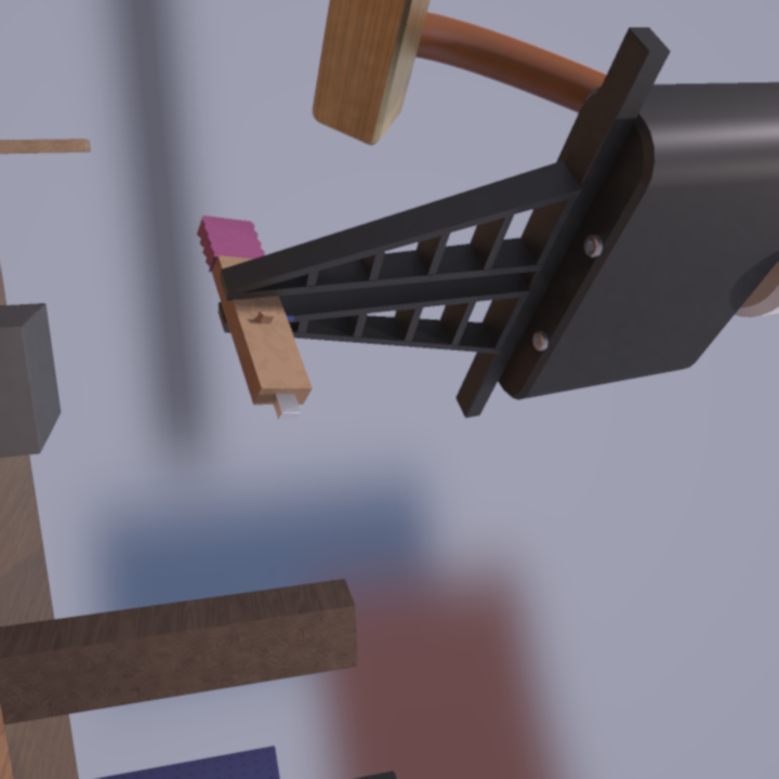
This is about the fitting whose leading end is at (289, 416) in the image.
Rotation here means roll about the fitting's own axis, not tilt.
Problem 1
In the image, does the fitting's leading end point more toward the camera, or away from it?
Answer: Toward
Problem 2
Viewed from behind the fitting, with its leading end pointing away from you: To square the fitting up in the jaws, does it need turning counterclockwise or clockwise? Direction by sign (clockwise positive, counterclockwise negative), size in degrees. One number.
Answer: 14.1
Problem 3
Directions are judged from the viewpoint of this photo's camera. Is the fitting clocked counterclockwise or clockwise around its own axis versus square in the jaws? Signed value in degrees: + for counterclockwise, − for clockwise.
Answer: -14.1
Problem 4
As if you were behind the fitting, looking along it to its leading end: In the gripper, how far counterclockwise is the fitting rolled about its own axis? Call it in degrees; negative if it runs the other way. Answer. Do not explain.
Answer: 14.1
